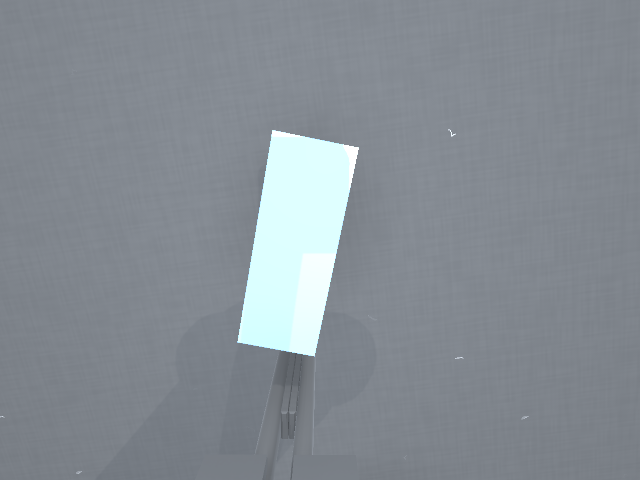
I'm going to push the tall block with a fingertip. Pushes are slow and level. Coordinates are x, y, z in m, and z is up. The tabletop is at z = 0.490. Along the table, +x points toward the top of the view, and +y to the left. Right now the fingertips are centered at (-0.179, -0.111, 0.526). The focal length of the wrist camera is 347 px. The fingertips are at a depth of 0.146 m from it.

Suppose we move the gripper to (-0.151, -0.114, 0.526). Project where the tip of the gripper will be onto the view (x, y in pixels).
(302, 295)

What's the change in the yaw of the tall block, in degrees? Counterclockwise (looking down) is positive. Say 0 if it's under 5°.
0

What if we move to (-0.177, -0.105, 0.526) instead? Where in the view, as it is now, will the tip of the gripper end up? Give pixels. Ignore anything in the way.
(280, 354)

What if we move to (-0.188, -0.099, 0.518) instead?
(269, 368)
